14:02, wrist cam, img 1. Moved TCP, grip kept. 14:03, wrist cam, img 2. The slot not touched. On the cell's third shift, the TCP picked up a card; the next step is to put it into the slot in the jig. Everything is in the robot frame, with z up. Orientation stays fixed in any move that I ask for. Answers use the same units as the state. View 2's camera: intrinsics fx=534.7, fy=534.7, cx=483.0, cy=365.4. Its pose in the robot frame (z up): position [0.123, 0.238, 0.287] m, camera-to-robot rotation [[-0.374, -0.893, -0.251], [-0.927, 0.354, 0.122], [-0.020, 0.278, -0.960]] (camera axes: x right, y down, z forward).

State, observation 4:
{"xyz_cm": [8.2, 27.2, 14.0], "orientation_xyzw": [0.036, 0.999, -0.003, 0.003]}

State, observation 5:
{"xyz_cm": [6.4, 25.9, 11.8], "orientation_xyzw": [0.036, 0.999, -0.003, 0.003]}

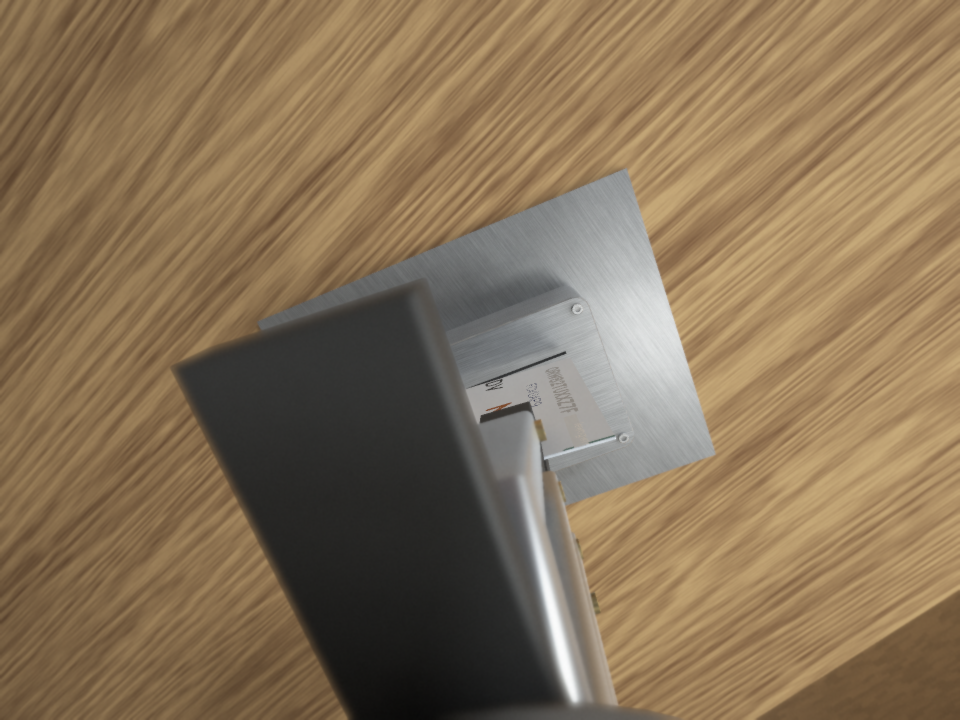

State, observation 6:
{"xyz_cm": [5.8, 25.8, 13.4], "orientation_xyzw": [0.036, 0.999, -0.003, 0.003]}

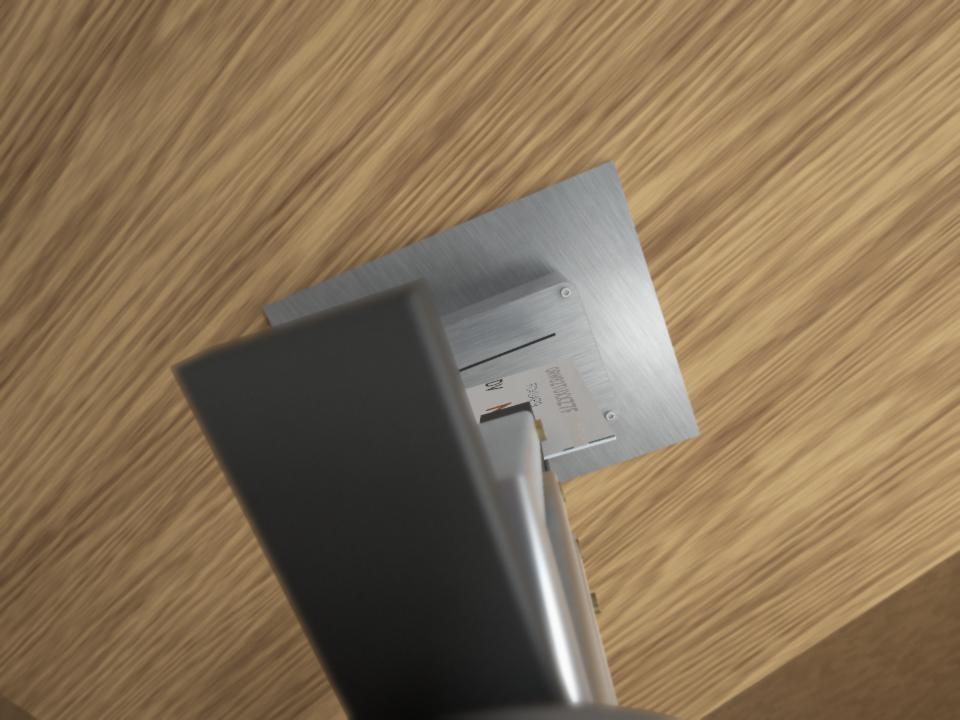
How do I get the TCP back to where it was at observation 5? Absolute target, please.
[6.4, 25.9, 11.8]
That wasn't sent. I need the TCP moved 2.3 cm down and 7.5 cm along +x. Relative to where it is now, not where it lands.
[7.5, 0.0, -2.3]
